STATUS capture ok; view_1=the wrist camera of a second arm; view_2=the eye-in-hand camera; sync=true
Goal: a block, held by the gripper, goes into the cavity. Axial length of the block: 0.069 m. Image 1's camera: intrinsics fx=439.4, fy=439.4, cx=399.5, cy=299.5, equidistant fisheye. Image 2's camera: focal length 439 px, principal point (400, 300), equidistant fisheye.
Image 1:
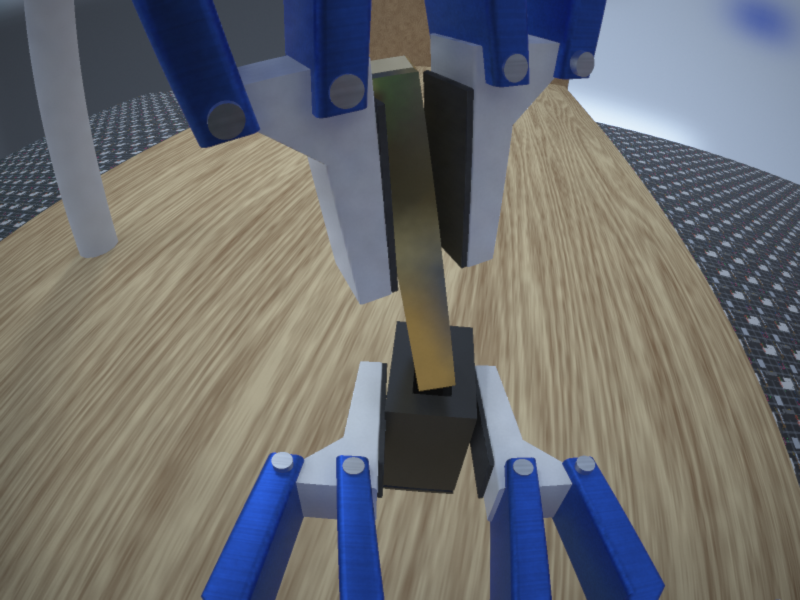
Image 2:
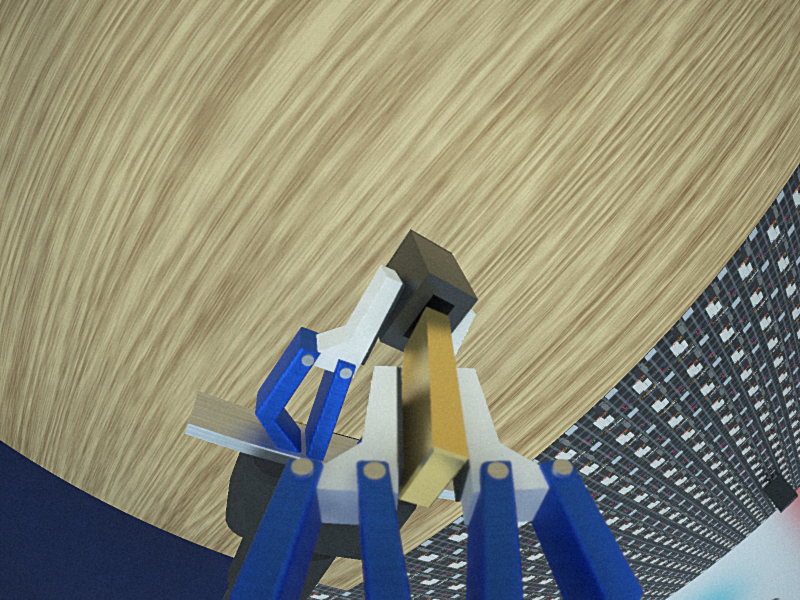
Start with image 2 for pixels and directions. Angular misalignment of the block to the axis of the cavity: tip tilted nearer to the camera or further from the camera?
Further
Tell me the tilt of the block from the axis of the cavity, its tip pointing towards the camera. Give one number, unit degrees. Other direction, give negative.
-8
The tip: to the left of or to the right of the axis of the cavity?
Left
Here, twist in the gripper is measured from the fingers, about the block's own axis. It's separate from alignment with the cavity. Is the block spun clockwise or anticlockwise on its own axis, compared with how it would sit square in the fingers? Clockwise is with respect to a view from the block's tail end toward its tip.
Clockwise
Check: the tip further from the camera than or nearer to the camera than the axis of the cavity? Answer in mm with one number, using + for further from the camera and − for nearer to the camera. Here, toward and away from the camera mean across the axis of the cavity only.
1.3
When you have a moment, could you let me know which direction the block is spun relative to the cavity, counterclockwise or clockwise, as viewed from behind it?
Counterclockwise
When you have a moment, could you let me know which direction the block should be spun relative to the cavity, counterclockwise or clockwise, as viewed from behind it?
Clockwise
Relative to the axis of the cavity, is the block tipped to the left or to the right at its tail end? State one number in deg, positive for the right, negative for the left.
-7
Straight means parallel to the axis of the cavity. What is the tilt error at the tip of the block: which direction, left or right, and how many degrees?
Right, 7°
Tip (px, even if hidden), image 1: (432, 361)
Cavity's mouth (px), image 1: (433, 365)
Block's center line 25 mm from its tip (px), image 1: (420, 279)
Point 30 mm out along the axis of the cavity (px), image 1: (446, 270)
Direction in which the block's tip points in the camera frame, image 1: [0.15, 0.77, 0.61]
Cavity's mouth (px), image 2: (428, 320)
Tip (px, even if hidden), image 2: (425, 332)
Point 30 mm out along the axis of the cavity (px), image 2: (446, 374)
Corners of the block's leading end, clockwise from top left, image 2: (427, 308), (445, 316), (424, 355), (406, 347)
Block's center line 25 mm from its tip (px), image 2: (427, 371)
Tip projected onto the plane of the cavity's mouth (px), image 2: (423, 325)
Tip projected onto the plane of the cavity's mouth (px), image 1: (431, 372)
